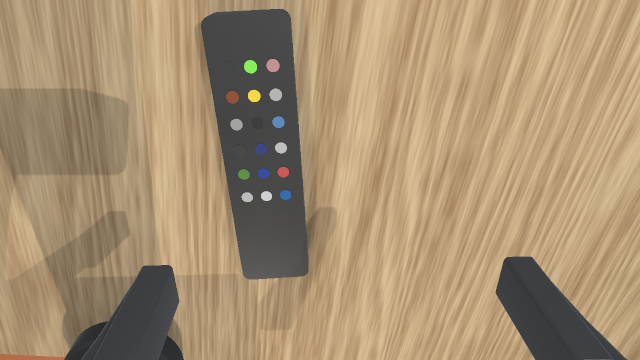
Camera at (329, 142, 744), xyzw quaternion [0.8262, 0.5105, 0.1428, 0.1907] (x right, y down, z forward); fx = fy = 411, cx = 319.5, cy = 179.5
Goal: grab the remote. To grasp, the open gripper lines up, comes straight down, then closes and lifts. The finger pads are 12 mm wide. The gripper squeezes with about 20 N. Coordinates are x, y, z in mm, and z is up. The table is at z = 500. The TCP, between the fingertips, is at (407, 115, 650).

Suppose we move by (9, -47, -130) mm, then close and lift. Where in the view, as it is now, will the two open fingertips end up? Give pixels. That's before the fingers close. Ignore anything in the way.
(176, 173) and (335, 171)

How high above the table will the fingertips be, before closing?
20 mm

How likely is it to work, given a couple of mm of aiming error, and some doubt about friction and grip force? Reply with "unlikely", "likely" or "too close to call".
unlikely
